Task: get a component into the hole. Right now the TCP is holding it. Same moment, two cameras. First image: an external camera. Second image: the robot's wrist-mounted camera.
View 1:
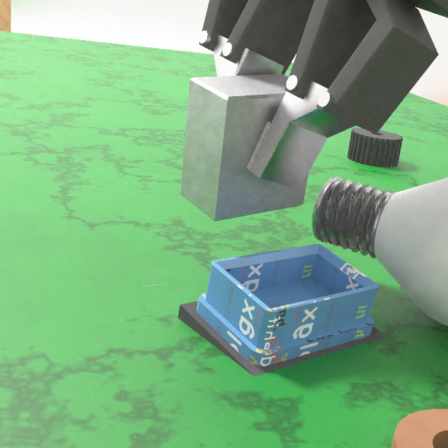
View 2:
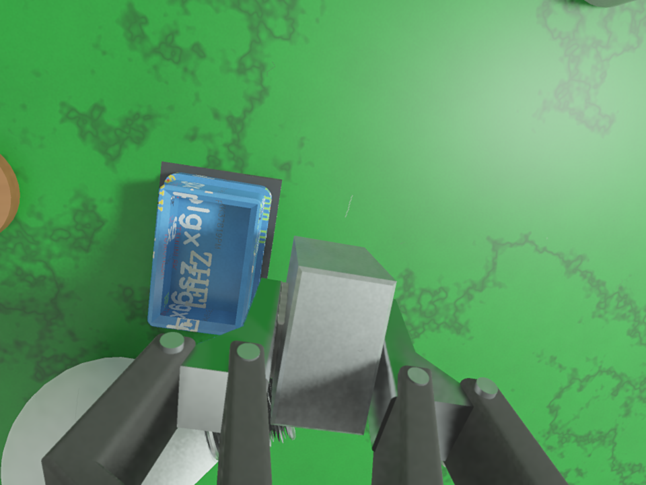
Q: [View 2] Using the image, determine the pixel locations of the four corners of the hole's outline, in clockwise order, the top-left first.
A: (169, 196), (250, 209), (234, 327), (158, 317)
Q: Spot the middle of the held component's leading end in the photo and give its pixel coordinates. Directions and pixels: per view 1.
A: (242, 201)
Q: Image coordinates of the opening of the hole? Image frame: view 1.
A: (297, 273)
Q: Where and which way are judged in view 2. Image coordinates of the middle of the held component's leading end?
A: (318, 299)
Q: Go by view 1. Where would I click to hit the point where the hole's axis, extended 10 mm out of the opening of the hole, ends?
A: (304, 245)
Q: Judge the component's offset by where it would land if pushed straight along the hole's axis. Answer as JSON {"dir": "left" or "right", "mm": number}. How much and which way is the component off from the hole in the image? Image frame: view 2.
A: {"dir": "right", "mm": 36.8}
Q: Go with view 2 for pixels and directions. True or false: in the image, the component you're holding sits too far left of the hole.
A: False
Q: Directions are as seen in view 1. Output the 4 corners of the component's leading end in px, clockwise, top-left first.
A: (184, 197), (266, 184), (299, 205), (215, 221)
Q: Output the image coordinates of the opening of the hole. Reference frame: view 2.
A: (203, 264)
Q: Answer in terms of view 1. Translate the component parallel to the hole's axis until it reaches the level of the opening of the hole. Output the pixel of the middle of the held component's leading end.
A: (238, 222)
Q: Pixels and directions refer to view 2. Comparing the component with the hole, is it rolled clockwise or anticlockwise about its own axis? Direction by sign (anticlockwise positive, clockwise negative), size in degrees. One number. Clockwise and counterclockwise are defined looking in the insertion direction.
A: -1
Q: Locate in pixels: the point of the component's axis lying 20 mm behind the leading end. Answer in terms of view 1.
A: (249, 146)
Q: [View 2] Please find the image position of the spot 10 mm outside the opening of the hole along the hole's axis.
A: (196, 274)
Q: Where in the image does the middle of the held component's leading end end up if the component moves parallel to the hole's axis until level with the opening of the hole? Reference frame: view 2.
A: (317, 290)
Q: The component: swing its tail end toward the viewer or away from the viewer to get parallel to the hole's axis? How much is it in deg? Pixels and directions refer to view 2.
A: Away, 4°
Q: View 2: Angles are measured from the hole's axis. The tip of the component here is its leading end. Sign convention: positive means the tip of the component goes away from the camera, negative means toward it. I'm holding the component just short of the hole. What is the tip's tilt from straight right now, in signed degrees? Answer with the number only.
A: 4
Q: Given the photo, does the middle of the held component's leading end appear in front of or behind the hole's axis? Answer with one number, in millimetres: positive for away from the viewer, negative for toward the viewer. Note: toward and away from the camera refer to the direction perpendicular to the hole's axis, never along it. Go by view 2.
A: +0.3
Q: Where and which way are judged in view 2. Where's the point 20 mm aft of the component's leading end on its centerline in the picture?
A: (324, 322)
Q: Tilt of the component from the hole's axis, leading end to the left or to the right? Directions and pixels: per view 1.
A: Right
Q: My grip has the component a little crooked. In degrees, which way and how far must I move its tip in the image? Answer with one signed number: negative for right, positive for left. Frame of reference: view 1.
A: 4°
